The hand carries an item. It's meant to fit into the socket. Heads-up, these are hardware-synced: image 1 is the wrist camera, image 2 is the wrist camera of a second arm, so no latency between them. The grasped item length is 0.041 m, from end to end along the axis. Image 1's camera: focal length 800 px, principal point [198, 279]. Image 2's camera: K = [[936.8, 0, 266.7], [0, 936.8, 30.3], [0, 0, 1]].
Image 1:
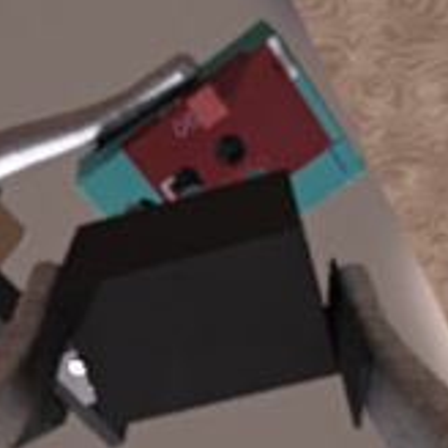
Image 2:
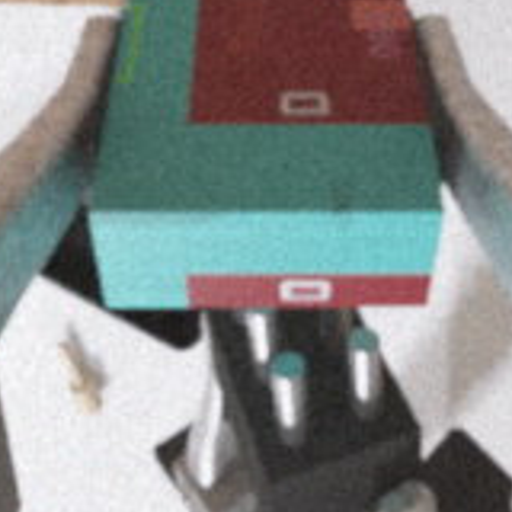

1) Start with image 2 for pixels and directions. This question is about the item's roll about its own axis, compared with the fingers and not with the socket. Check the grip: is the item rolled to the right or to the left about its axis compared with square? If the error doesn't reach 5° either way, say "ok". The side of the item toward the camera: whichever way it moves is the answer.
Left

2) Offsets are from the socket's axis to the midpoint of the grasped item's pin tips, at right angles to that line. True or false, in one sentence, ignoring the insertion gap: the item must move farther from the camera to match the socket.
False, it must not move farther from the camera.

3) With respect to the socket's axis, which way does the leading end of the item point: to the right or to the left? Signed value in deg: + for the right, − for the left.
-4.4

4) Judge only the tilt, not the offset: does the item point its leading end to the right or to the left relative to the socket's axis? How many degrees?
Left, 4.4°

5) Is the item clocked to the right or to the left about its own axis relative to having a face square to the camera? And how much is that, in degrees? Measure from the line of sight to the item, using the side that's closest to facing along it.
Right, 16.5°

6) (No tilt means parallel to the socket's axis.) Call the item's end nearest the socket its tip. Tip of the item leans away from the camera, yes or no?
Yes

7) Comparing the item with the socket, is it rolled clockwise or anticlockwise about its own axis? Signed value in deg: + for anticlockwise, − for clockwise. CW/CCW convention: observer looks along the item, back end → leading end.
-19.0

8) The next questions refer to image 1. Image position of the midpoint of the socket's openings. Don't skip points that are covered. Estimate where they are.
[203, 201]

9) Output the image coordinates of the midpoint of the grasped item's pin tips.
[204, 225]

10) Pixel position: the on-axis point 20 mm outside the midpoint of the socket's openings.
[214, 236]

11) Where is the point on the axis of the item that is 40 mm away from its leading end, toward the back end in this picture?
[198, 330]

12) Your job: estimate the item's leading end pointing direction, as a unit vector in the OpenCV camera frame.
[0.03, -0.45, 0.89]

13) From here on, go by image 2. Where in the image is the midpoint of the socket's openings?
[253, 178]

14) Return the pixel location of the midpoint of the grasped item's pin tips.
[298, 292]

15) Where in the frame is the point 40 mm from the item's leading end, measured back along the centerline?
[310, 440]

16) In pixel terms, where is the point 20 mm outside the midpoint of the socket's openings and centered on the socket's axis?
[254, 267]

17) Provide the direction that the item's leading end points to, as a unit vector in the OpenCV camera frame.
[-0.08, -0.82, -0.56]

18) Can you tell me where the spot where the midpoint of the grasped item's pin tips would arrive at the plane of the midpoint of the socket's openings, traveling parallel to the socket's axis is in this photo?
[302, 172]

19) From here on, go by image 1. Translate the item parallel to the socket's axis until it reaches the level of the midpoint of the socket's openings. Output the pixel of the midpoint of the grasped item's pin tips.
[190, 176]
